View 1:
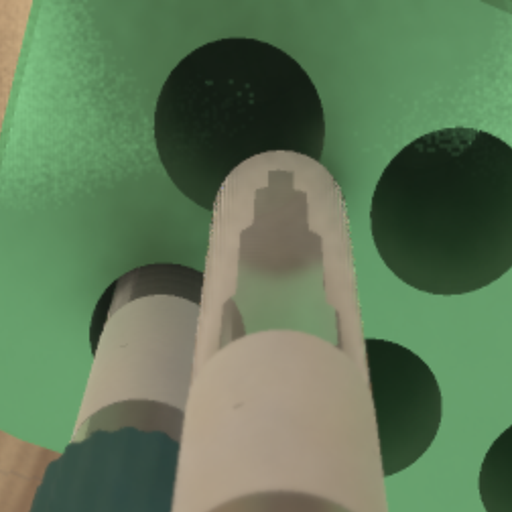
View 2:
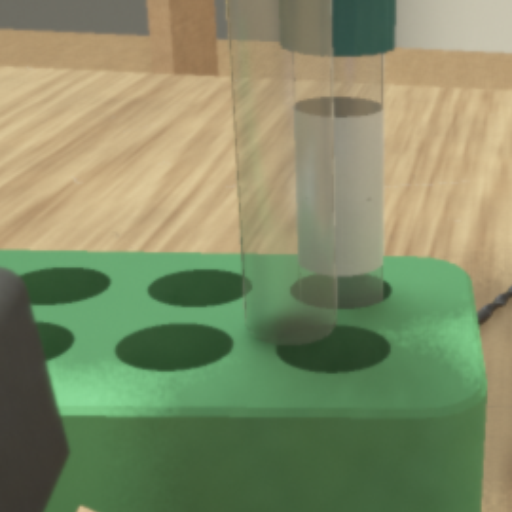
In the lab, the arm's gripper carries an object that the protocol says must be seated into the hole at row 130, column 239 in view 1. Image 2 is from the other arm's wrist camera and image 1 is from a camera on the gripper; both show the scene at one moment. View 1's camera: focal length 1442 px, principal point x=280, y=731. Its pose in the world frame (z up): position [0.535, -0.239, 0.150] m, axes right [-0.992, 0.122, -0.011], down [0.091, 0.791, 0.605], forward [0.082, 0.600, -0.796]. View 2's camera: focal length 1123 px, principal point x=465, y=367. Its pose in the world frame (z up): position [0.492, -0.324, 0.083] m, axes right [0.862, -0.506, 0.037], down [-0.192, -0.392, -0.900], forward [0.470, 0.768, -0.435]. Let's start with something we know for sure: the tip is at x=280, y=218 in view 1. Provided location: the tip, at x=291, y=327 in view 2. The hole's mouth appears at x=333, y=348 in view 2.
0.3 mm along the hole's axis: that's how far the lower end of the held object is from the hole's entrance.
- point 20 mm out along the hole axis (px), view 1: x=230, y=205
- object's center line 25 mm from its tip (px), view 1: x=280, y=321
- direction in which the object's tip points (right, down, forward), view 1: [0.00, -0.58, 0.81]
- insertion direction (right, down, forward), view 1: [0.01, -0.61, 0.80]
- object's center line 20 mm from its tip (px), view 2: x=285, y=177
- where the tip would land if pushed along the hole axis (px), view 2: x=291, y=329
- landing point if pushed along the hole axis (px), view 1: x=280, y=217
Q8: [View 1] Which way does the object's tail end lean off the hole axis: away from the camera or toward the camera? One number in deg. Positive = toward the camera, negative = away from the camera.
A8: 1
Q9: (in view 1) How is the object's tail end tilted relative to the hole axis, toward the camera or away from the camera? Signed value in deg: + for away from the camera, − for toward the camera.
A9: -1
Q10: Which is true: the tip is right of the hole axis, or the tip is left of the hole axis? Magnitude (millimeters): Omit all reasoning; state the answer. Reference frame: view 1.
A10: 4.0 mm right
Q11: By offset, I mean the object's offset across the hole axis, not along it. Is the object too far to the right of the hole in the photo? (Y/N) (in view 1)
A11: Y
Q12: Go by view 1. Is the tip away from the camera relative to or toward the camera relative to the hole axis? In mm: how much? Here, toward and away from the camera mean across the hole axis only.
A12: 6.8 mm away
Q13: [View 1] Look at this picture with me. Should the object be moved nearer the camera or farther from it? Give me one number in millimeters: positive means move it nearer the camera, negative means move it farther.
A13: +6.8 mm
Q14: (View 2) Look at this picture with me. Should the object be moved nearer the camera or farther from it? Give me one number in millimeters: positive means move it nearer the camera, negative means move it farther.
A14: +6.0 mm
